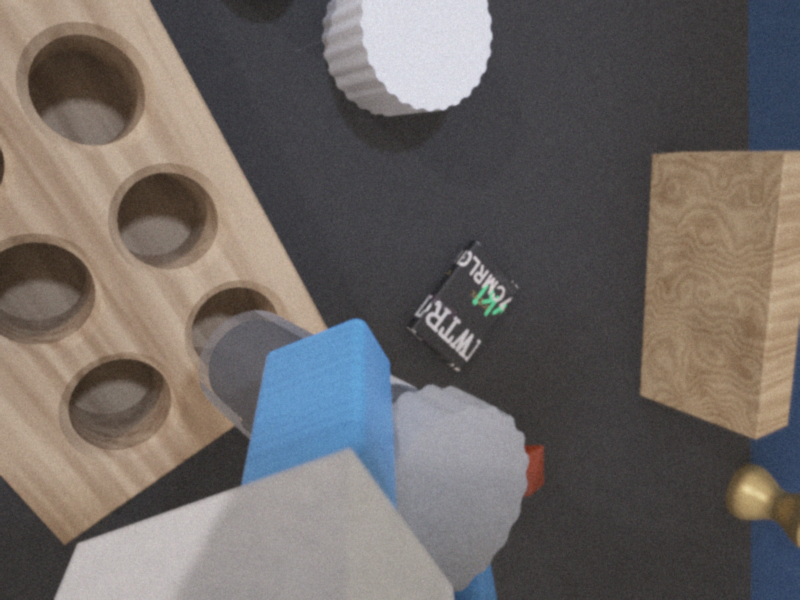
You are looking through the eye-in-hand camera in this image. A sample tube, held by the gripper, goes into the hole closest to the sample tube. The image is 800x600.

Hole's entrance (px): [239, 332]
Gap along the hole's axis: 30.5 mm
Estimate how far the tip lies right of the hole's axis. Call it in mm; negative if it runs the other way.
-6.8
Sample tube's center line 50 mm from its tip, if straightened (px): [369, 469]
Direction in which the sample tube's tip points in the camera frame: [-0.60, -0.22, 0.77]
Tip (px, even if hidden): [249, 361]
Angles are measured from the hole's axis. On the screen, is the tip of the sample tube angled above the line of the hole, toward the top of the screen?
Yes
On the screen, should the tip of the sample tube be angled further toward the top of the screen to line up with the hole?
No
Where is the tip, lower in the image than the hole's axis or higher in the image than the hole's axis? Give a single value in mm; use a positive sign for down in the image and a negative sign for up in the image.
-2.5
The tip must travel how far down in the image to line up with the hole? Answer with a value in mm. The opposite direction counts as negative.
2.5
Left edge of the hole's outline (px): [193, 339]
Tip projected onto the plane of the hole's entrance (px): [210, 326]
